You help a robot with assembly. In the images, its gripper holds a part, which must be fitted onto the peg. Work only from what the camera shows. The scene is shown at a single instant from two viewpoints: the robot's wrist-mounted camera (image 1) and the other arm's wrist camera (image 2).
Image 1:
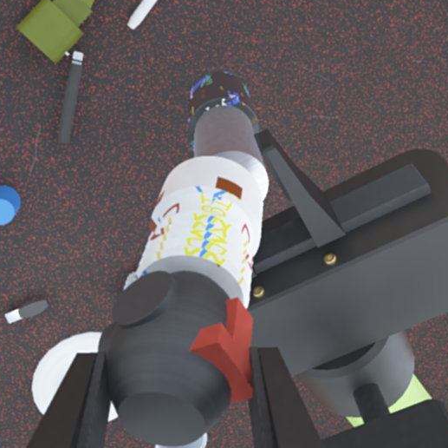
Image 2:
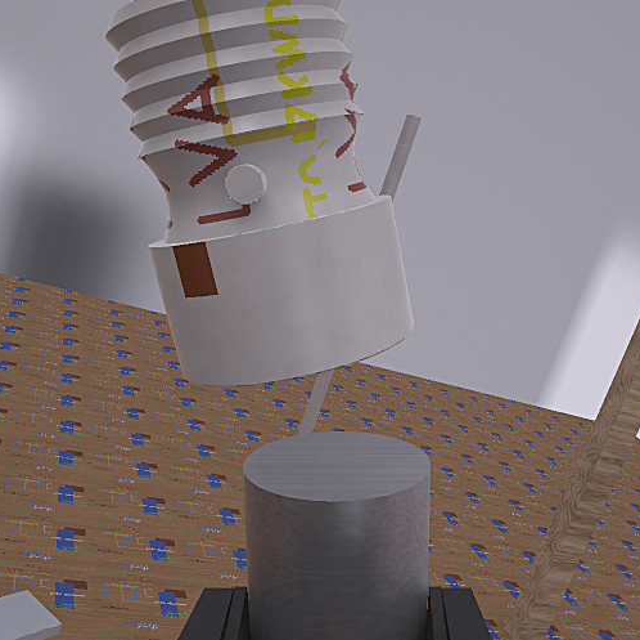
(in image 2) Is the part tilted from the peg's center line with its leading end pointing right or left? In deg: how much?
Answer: right, 11°

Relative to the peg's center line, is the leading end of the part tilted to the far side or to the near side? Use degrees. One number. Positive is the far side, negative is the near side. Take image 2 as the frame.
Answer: 1

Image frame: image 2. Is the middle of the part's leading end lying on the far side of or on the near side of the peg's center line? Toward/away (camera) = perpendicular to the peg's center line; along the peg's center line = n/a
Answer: far side

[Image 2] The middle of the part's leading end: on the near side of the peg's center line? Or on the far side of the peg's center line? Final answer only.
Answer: far side

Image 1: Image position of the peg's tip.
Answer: (231, 185)

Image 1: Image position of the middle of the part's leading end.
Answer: (212, 200)

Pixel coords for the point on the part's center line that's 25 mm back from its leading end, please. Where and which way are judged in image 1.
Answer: (201, 248)

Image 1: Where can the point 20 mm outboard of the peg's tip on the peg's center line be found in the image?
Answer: (235, 212)

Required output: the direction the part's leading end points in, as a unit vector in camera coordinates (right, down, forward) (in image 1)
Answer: [0.13, -0.54, 0.83]

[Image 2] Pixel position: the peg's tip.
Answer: (337, 462)

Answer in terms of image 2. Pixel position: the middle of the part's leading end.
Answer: (299, 347)

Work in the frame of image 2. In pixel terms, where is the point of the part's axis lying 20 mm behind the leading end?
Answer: (267, 203)

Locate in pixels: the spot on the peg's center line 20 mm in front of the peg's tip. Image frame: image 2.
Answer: (335, 319)

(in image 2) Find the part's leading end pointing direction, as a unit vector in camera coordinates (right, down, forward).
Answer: [0.19, 0.94, 0.27]

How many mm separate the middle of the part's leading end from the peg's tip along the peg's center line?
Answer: 15.0 mm

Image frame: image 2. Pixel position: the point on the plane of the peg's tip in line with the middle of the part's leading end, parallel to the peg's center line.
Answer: (301, 449)

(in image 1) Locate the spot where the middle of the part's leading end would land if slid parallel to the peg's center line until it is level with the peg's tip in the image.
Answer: (210, 180)
